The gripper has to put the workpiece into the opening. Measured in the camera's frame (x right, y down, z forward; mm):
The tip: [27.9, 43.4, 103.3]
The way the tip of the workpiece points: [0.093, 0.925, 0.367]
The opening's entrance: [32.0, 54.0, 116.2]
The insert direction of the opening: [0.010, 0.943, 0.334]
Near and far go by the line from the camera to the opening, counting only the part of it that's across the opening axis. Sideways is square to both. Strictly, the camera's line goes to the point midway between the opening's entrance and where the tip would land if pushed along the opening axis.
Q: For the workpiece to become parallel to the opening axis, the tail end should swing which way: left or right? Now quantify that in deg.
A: 4° right
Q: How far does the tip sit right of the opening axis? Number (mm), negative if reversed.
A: -1
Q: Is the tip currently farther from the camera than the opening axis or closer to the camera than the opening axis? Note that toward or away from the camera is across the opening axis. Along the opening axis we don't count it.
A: Closer
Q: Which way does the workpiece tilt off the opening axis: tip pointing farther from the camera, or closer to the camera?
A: Farther
